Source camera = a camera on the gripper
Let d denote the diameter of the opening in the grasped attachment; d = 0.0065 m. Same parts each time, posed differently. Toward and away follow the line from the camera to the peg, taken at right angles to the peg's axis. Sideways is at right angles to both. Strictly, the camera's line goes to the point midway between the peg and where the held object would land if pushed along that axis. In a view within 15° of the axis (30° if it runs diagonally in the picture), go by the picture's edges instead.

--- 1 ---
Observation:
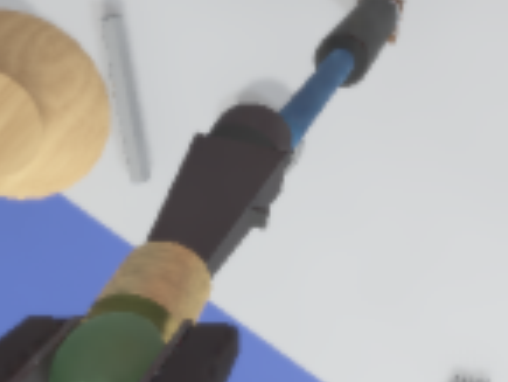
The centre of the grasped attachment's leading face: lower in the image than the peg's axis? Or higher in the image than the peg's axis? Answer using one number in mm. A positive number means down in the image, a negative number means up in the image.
-2

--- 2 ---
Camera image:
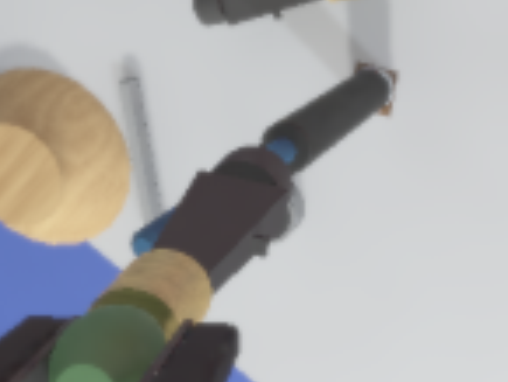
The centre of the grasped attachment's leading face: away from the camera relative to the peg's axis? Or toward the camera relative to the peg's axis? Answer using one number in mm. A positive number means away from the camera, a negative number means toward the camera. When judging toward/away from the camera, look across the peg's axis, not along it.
-27

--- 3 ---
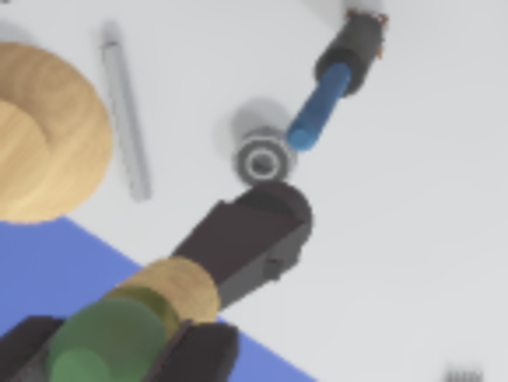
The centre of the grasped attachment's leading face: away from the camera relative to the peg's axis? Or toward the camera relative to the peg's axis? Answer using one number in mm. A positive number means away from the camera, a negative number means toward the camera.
5
